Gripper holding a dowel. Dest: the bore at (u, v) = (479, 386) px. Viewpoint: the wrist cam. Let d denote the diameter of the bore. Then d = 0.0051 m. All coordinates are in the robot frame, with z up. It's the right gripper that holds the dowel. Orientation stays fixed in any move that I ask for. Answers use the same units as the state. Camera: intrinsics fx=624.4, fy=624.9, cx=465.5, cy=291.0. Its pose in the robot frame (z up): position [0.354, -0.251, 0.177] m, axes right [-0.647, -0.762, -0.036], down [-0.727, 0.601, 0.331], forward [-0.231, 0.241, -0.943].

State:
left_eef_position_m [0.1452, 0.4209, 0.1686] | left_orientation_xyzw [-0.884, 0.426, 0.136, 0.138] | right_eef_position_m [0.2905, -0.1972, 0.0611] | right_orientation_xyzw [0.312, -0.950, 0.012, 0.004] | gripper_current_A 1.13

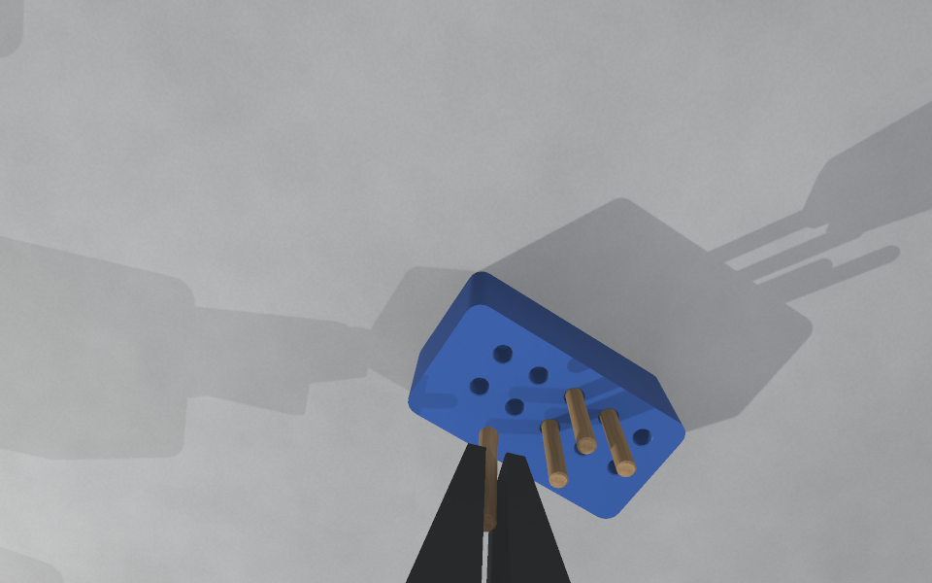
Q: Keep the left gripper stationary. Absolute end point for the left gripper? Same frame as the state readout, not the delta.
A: [0.1452, 0.4209, 0.1686]
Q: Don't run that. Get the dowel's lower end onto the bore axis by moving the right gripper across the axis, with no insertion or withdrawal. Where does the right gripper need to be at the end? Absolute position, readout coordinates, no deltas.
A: [0.2957, -0.1984, 0.0611]
